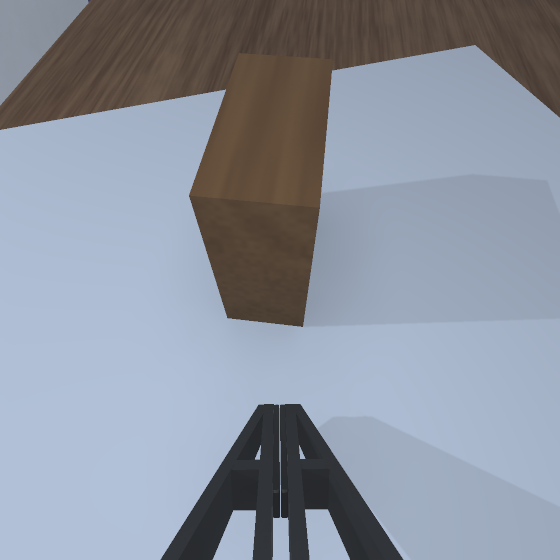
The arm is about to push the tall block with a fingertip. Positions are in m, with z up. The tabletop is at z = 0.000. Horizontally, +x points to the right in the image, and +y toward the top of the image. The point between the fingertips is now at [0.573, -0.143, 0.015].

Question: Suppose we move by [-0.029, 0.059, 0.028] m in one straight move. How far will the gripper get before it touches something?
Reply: About 0.043 m

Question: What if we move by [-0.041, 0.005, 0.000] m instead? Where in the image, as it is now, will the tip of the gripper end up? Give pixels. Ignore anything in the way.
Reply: [151, 398]

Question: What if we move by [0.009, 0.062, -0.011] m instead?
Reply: [299, 267]

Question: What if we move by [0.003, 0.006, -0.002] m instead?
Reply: [289, 395]

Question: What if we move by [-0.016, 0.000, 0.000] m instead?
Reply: [227, 414]

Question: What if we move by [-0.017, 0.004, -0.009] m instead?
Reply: [229, 407]

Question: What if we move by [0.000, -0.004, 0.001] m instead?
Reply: [278, 427]

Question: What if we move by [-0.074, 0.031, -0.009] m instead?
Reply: [83, 332]
